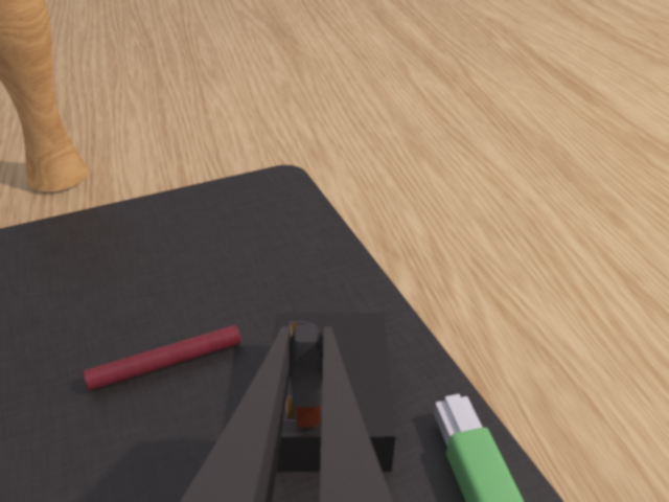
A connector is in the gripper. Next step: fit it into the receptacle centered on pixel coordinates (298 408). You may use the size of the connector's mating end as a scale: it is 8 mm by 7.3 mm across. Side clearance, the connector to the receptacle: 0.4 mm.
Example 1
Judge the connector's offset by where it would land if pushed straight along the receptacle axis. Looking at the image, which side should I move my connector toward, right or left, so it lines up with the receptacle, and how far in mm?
Left, 3 mm

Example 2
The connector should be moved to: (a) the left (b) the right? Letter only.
a

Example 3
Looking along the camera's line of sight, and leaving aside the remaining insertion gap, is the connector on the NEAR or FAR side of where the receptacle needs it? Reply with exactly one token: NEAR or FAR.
NEAR
